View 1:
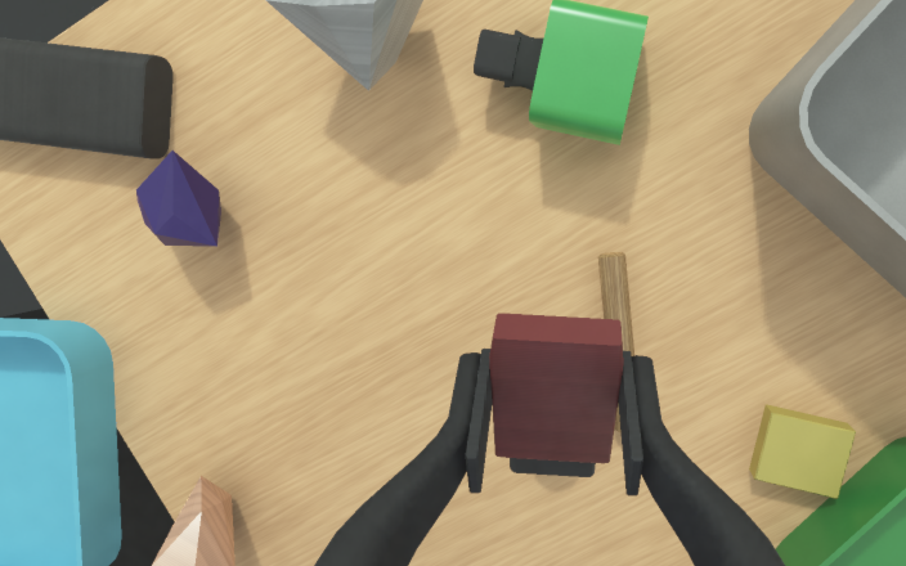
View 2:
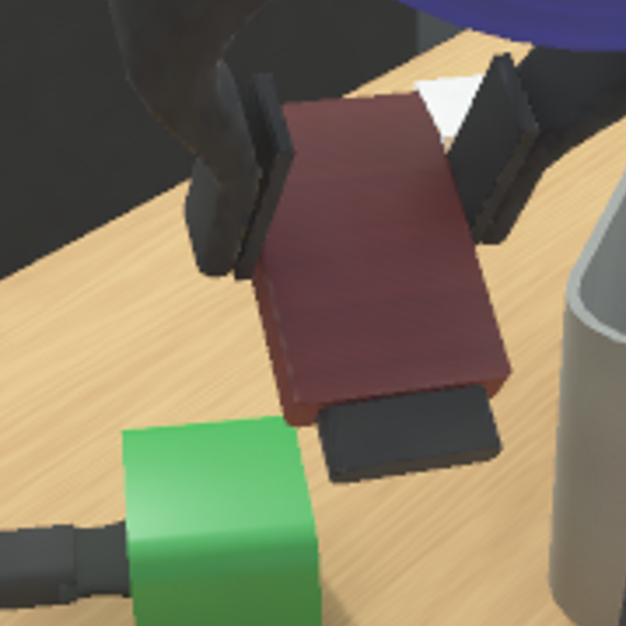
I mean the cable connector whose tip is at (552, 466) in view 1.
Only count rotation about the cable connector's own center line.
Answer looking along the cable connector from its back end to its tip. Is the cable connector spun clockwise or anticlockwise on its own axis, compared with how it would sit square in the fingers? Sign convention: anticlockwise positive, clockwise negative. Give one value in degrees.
-2
